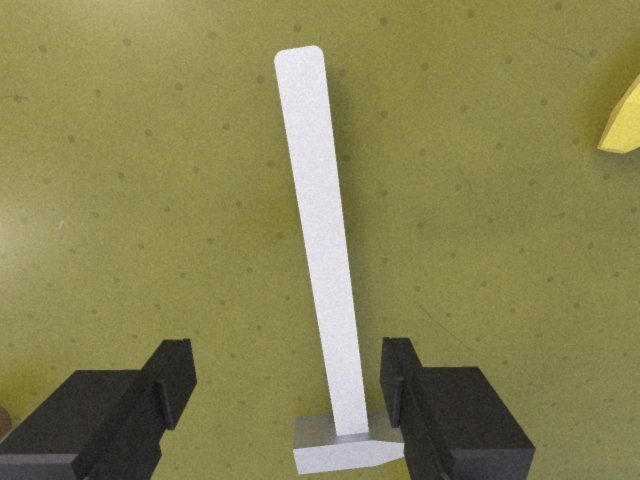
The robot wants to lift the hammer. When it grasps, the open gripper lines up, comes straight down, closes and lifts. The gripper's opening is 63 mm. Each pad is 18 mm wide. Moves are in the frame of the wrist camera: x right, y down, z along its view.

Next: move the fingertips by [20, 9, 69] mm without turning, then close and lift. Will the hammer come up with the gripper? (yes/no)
yes
